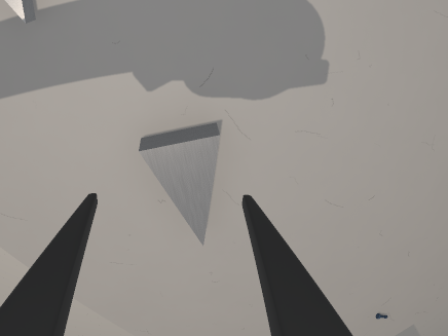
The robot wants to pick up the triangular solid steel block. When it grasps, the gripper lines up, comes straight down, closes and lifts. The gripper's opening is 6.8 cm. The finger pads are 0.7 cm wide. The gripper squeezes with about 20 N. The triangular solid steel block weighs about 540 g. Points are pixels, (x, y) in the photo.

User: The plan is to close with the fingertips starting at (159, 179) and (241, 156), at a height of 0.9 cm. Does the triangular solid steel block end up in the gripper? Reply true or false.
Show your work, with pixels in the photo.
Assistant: Way in: clear.
The fingers overlap it by 1.4 cm from their tips.
Width at the pads: 4.3 cm
Once gripped, the pads press on it about 15° from head-on.
Weight: about 540 g
Center of mass: (187, 174), 0.1 cm horizontally from the middle of where it's gripped
The pads can hold that.
Answer: true
